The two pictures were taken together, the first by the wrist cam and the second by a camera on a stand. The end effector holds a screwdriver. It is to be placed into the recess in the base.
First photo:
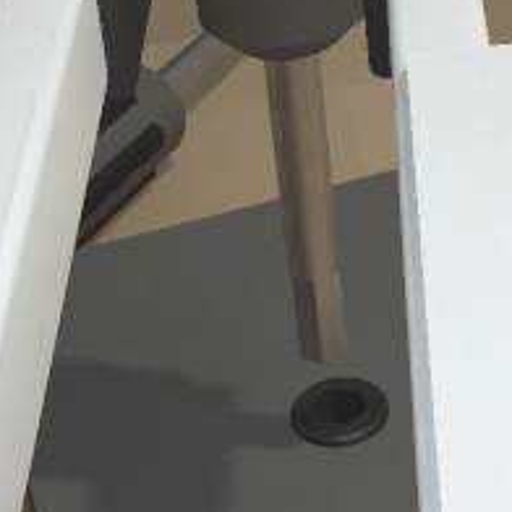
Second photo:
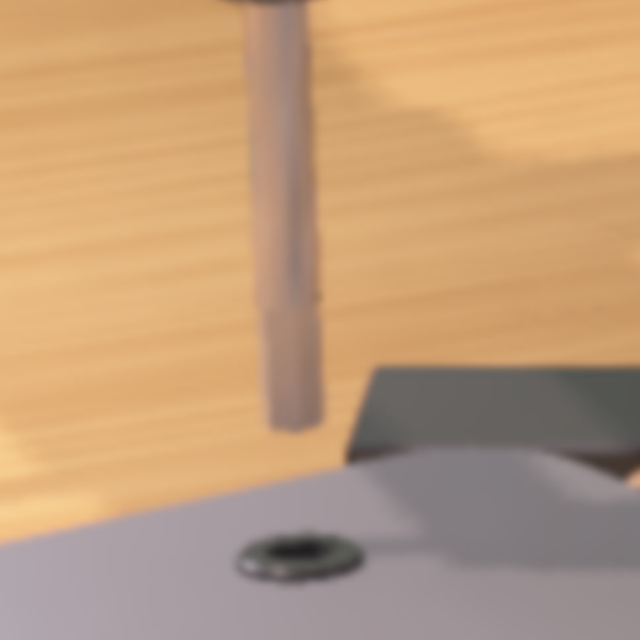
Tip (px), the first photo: (323, 350)
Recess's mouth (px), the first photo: (339, 405)
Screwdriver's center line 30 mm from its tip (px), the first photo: (293, 81)
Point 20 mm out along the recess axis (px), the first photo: (320, 237)
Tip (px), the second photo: (293, 425)
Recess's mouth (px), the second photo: (299, 550)
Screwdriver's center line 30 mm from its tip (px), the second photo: (277, 51)
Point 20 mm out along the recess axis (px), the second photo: (289, 303)
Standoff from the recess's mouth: 9.2 mm
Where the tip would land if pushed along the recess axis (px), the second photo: (298, 537)
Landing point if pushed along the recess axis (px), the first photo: (332, 427)

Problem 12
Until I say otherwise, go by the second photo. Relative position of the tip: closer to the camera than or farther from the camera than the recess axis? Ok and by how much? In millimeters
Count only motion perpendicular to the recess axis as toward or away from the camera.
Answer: Farther, 3.3 mm

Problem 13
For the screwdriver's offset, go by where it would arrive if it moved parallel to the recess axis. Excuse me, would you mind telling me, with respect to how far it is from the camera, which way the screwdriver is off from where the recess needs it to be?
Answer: Too far from the camera

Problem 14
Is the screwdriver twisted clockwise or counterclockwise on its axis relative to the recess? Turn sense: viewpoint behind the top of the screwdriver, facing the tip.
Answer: Clockwise
